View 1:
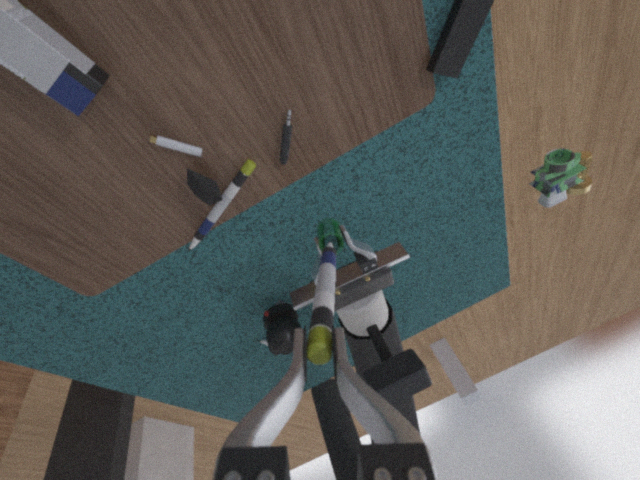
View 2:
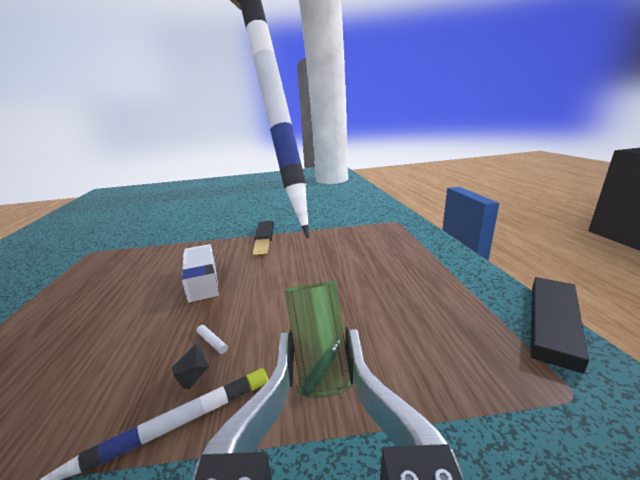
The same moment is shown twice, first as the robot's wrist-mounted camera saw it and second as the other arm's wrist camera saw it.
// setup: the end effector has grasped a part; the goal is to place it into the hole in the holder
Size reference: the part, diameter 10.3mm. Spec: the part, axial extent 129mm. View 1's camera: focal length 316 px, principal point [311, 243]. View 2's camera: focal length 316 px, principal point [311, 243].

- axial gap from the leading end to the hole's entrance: 20.0 mm
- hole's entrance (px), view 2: [309, 286]
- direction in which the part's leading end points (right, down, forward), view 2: [0.24, 0.97, -0.07]
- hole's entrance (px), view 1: [331, 244]

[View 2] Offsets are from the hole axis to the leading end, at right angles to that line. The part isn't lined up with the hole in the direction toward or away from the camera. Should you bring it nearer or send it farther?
Nearer
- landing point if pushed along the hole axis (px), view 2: [315, 283]
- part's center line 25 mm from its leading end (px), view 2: [294, 184]
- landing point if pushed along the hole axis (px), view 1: [328, 233]
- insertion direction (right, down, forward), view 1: [0.00, -0.34, 0.94]
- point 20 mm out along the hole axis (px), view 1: [332, 253]

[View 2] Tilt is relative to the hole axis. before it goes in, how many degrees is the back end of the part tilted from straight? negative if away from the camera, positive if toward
-2°

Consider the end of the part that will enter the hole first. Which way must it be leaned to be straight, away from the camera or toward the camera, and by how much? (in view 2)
Away from the camera, 2°

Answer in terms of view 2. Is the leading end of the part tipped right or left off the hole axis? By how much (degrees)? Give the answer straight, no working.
right, 5 degrees
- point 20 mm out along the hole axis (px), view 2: [302, 238]
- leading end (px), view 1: [330, 241]
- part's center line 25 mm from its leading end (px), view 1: [328, 253]
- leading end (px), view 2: [307, 238]

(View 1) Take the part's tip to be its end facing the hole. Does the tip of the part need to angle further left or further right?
Further left

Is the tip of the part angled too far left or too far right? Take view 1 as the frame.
Too far right
